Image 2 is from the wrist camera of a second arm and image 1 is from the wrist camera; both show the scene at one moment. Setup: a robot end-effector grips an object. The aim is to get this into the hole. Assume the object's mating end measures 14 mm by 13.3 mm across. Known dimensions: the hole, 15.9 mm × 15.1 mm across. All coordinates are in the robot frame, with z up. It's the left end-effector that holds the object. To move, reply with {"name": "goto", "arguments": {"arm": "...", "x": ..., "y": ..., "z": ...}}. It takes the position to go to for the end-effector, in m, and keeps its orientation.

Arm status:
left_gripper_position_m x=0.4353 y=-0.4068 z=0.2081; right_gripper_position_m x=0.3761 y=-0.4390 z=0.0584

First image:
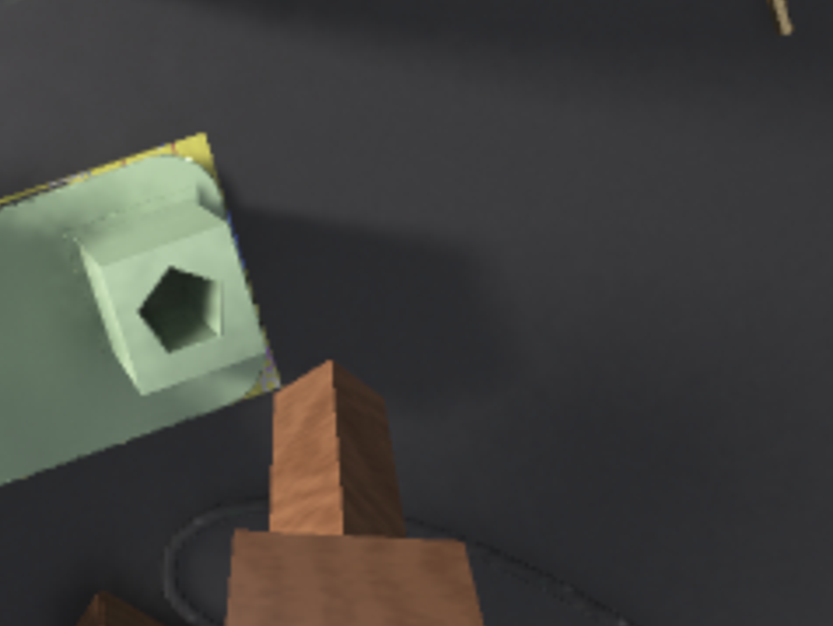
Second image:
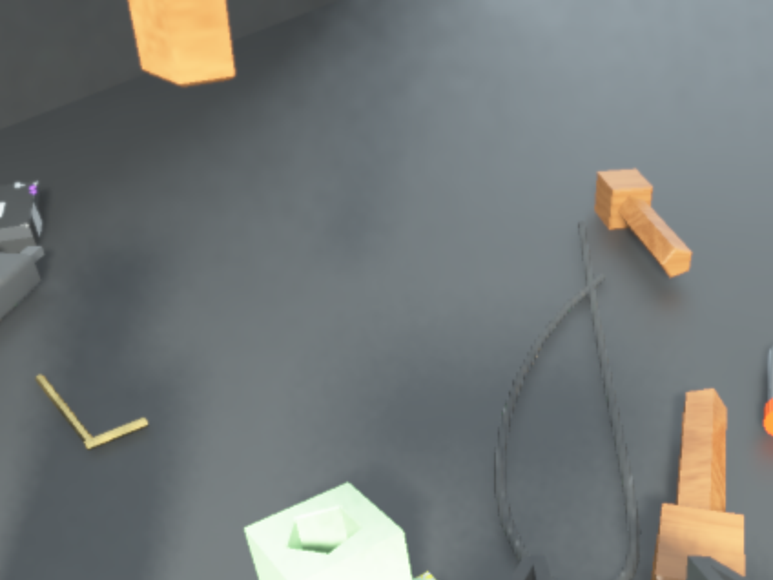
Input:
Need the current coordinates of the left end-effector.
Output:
x=0.4353 y=-0.4068 z=0.2081
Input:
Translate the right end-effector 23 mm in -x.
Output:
{"name": "goto", "arguments": {"arm": "right", "x": 0.3531, "y": -0.4390, "z": 0.0584}}
